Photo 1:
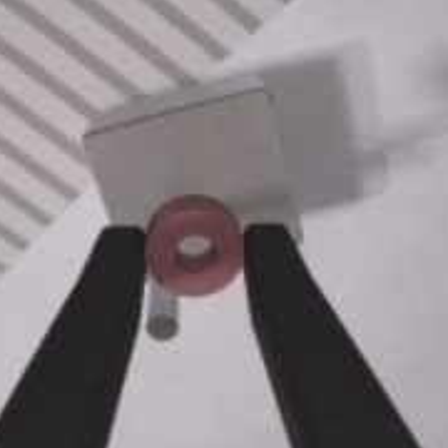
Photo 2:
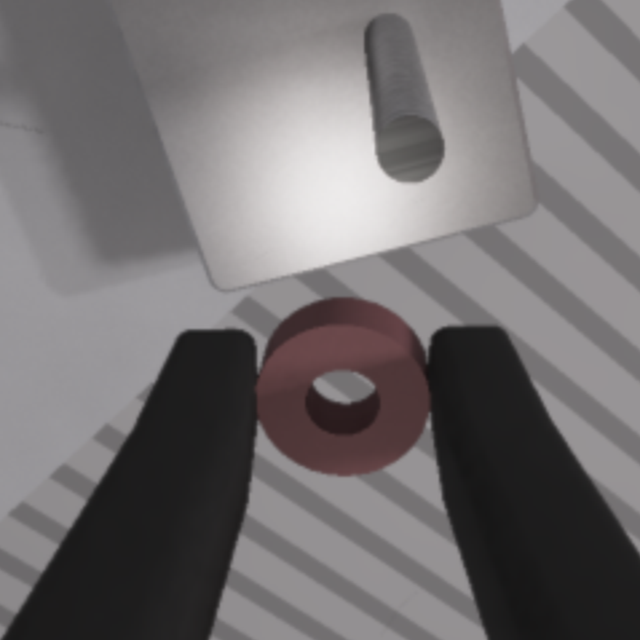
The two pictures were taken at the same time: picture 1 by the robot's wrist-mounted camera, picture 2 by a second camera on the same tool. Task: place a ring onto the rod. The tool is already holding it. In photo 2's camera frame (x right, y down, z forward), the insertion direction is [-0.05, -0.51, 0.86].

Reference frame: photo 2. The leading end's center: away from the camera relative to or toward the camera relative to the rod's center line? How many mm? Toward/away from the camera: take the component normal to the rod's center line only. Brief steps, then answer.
Photo 2: leading end at (345, 371), rod at (410, 150)
Photo 1: leading end at (193, 237), rod at (162, 328)
Let g be the gap along the axis, d the offset away from photo 2's camera, and s the offset to the right in photo 2
s ≈ -9.1 mm
In photo 2 it looks 22.6 mm out along the axis: 0.3 g + 0.95 d + 0.12 s = 22.6
In photo 1 it looks -18.2 mm out along the axis: 0.58 g - 0.8 d + 0.14 s = -18.2
Solving: g = 3.6 mm, d = 23.8 mm
Answer: away, 23.8 mm
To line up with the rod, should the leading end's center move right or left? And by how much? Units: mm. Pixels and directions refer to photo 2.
right, 9.1 mm
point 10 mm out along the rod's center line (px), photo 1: (160, 355)
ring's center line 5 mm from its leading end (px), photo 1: (194, 249)
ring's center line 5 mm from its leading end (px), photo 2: (343, 393)
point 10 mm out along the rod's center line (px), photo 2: (416, 181)
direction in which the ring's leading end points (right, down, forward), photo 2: [0.00, -0.51, 0.86]
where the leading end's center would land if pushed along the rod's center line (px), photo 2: (345, 356)
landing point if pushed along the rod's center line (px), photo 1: (193, 228)
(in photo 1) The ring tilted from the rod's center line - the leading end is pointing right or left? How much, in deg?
left, 3°
